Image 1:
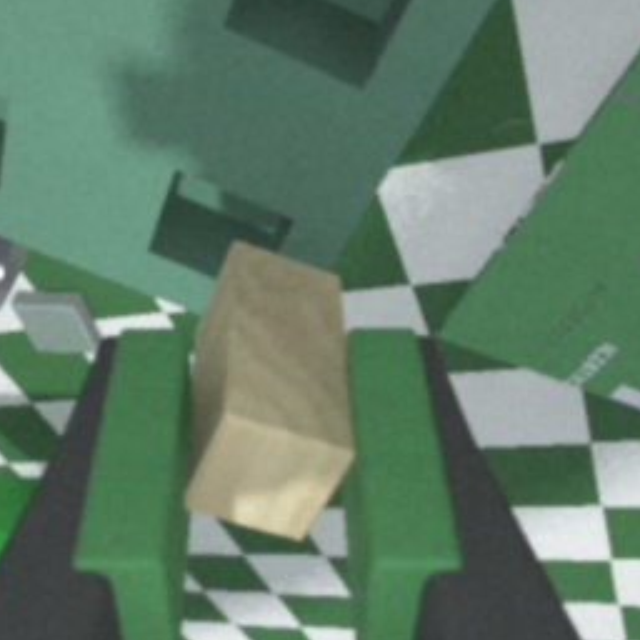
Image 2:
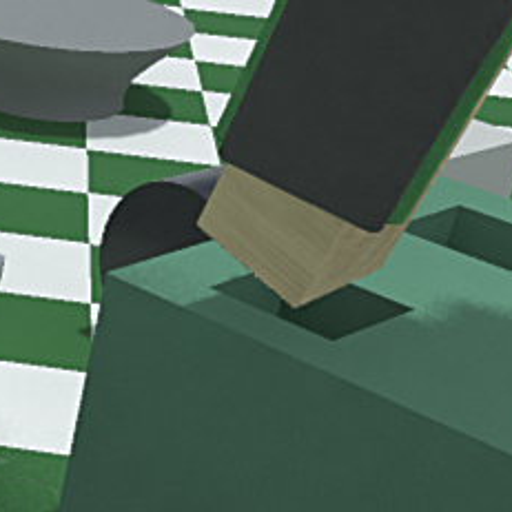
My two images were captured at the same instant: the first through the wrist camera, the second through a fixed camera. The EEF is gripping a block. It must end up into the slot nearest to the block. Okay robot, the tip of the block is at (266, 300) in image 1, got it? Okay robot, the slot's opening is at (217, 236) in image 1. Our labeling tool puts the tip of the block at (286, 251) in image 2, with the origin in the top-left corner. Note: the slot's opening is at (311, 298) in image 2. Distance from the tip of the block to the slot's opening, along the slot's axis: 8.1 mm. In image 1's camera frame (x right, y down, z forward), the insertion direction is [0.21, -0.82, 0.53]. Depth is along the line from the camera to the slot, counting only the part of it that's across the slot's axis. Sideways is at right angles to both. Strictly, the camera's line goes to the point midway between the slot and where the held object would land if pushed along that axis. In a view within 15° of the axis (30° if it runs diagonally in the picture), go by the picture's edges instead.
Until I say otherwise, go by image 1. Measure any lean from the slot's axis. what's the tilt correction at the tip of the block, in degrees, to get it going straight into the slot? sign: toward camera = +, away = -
+16.7°

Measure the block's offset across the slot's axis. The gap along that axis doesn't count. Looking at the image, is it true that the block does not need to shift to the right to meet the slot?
Yes

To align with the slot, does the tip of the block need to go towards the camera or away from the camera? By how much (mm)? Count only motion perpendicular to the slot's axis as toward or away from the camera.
0 mm

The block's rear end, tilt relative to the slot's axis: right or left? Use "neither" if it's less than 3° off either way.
Right

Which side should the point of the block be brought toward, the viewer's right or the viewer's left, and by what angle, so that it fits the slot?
The viewer's right, 8.1°

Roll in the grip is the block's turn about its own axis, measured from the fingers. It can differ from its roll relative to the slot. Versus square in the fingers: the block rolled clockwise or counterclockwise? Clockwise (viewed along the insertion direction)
Clockwise
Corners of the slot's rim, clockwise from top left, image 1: (175, 169), (295, 219), (255, 295), (147, 251)
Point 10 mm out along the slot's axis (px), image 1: (200, 287)
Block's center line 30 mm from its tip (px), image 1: (266, 446)
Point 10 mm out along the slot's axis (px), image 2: (333, 219)
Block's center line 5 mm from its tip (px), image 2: (305, 216)
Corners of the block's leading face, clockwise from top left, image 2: (202, 230), (281, 199), (369, 271), (292, 306)
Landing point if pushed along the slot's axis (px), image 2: (269, 315)
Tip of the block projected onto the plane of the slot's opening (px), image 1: (278, 259)
